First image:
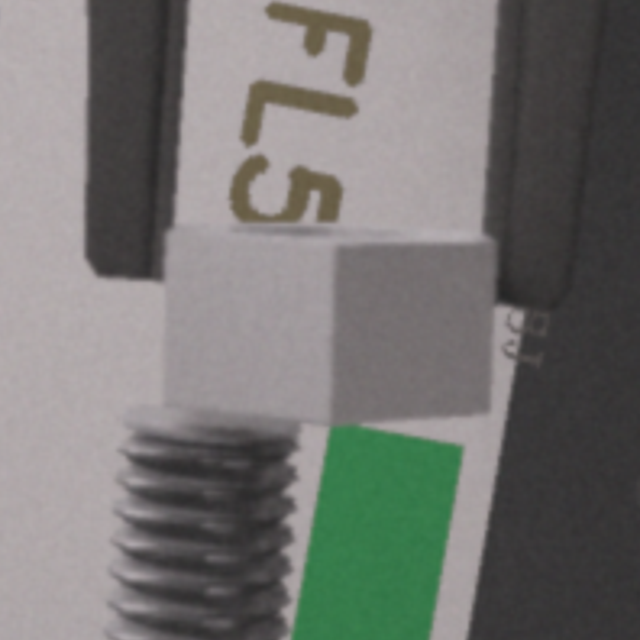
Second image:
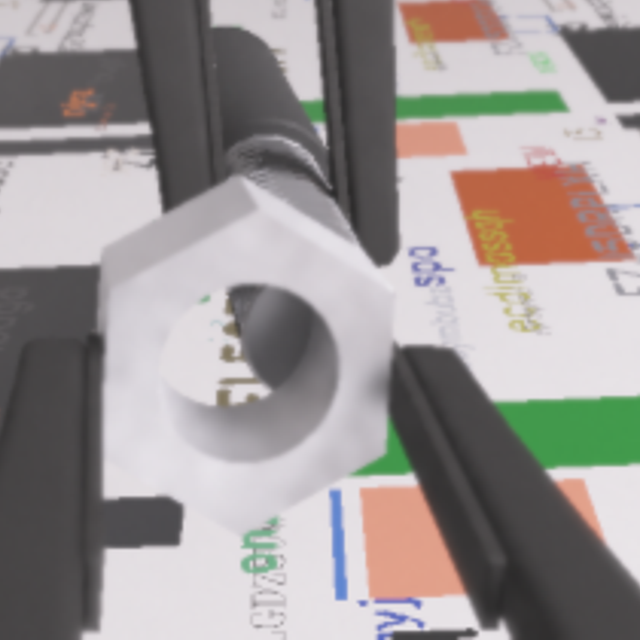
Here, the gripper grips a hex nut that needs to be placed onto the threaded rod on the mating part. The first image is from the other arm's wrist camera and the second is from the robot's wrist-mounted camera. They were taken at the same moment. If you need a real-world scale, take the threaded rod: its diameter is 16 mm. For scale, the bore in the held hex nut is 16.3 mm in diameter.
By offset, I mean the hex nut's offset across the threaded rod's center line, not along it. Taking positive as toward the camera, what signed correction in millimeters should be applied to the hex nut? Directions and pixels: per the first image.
-1.6 mm
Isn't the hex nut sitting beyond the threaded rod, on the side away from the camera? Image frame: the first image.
No
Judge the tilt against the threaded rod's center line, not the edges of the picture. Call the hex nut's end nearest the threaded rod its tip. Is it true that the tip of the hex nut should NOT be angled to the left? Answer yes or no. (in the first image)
no
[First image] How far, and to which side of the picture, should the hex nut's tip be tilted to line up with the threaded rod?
2.5° to the left
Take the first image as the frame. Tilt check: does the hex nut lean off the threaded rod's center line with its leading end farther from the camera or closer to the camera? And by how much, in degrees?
farther, 2.7 degrees
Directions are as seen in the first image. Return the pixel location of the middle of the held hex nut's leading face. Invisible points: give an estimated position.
(322, 396)
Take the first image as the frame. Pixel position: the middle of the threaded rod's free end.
(210, 415)
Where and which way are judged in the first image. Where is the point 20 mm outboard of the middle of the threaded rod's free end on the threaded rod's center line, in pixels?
(226, 178)
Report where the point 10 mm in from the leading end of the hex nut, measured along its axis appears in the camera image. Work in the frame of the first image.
(325, 275)
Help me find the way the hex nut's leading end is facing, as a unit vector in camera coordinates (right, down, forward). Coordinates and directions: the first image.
[-0.02, 1.00, 0.05]
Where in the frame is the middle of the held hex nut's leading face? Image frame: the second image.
(229, 324)
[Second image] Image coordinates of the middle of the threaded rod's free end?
(317, 333)
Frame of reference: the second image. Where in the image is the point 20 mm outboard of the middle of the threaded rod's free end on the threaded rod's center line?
(350, 419)
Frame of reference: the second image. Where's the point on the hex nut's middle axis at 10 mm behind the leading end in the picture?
(244, 359)
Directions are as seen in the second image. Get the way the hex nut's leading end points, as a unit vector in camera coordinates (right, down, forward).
[-0.17, -0.06, 0.98]
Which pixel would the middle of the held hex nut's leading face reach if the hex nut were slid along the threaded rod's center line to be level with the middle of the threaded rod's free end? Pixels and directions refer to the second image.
(227, 314)
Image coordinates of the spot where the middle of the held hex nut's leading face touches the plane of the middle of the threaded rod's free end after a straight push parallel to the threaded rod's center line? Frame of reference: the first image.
(320, 426)
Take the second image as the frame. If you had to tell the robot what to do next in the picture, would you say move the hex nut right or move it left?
I'd say move it right.
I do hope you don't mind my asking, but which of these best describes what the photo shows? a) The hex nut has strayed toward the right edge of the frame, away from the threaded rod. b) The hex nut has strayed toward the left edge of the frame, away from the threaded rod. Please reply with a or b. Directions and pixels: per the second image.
b
